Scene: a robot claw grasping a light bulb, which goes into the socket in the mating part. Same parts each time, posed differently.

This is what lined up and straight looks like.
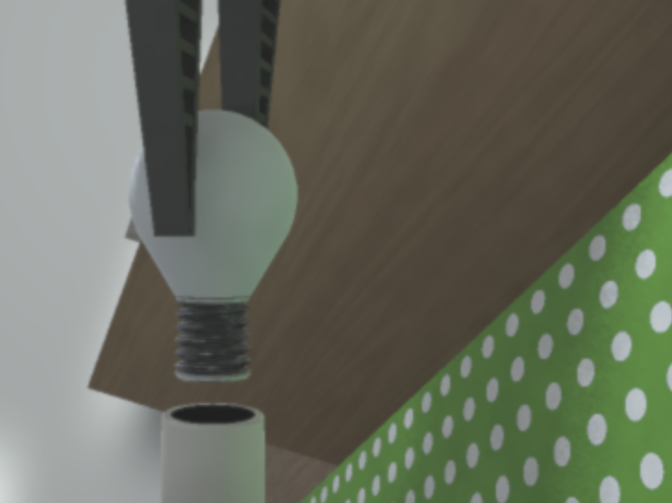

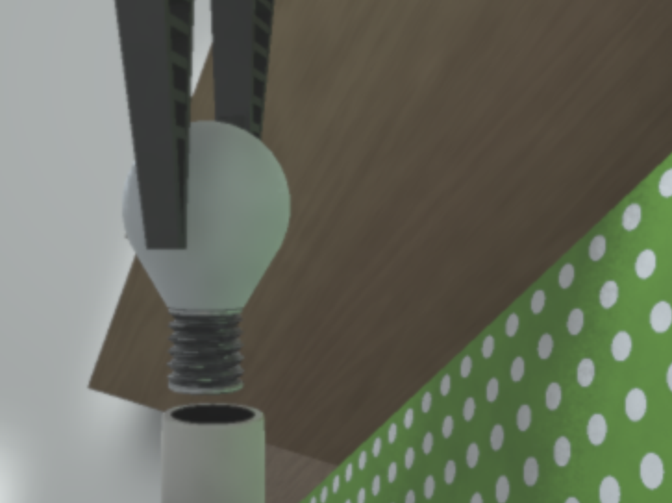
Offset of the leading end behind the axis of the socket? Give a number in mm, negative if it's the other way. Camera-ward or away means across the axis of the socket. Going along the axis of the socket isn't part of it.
0.6
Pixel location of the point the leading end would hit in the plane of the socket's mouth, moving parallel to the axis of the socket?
(205, 413)

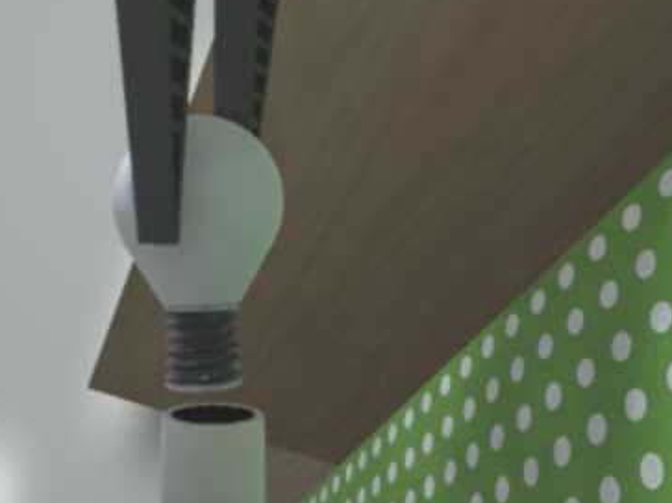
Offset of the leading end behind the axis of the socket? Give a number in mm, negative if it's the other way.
-2.7
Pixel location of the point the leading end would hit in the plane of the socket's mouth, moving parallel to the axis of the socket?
(204, 417)

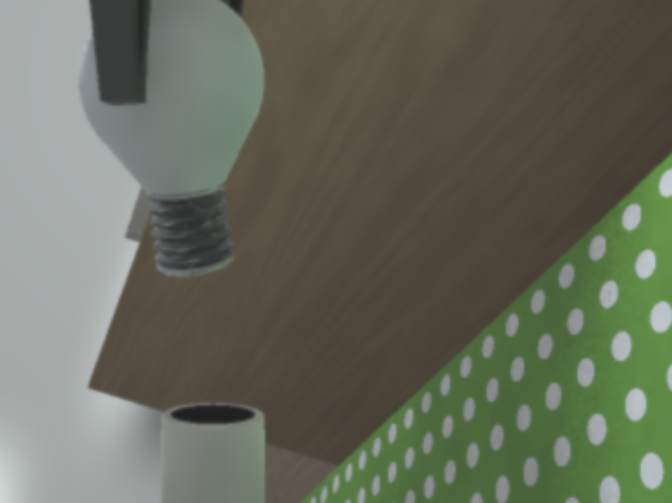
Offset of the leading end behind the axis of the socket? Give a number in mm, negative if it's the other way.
-9.4
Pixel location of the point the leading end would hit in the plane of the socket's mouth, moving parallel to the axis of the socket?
(194, 425)

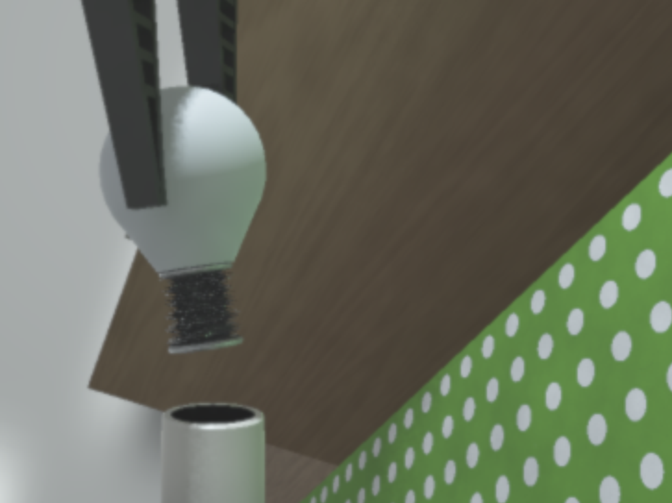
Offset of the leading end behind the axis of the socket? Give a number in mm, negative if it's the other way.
-2.0
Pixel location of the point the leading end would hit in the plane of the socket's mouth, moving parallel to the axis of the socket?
(206, 416)

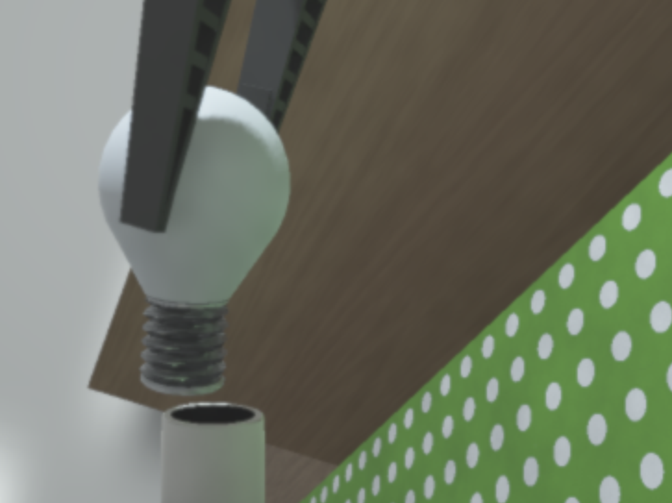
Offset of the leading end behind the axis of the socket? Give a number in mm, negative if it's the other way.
-16.6
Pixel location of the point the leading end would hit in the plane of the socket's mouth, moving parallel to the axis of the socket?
(181, 434)

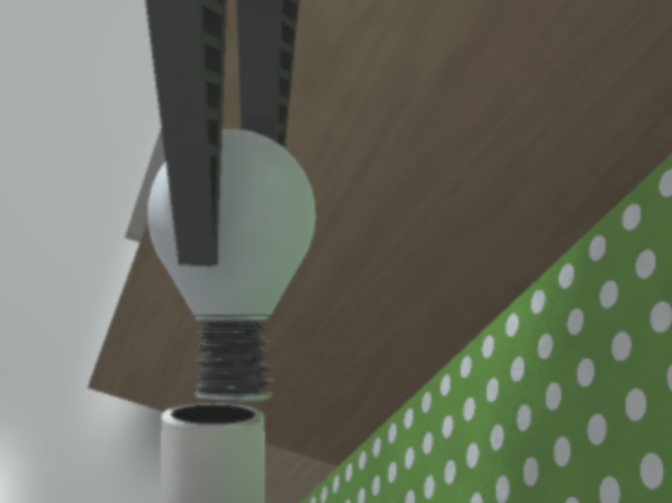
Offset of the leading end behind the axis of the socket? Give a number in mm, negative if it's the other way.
-1.6
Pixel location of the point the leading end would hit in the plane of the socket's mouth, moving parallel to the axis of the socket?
(233, 415)

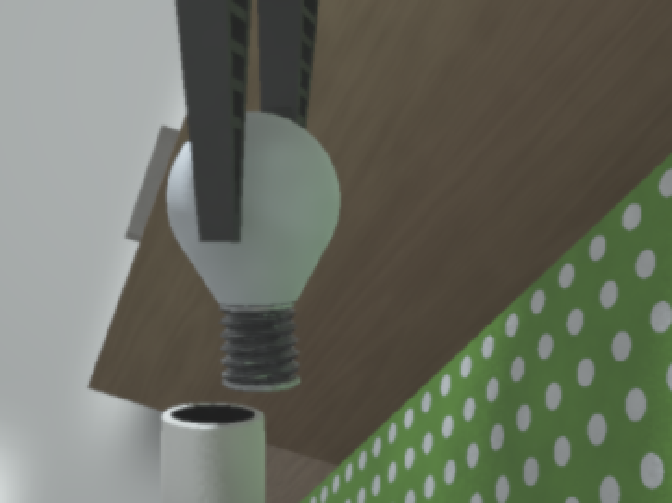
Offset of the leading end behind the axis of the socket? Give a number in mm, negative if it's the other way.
-2.9
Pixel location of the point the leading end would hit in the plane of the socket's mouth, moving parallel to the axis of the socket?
(261, 417)
